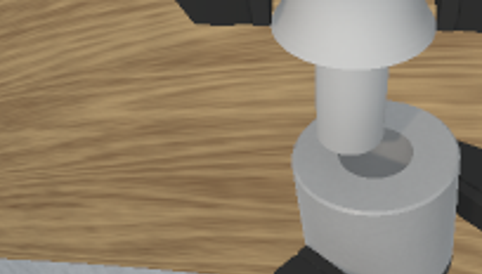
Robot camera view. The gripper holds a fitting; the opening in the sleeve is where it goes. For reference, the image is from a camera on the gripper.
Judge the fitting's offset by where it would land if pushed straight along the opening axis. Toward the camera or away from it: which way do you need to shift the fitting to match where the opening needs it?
Toward

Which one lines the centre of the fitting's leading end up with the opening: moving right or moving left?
Right

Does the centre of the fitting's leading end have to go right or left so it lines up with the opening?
Right

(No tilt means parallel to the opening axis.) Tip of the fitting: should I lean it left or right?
Right.

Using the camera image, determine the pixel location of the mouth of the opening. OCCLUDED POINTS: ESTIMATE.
(375, 152)

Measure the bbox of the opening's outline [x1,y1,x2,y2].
[338, 127, 413, 178]

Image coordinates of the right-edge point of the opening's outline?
(413, 150)

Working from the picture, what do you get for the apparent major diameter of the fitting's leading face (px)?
64 px

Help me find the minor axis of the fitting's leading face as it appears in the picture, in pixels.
42 px

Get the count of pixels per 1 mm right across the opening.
7.4

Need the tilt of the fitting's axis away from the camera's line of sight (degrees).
46°

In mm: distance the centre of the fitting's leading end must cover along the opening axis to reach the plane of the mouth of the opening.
3.1 mm

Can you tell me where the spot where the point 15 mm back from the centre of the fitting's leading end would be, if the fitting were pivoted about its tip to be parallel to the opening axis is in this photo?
(342, 48)

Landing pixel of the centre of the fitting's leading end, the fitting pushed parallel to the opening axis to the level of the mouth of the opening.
(351, 149)

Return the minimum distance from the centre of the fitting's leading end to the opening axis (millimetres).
3.4 mm
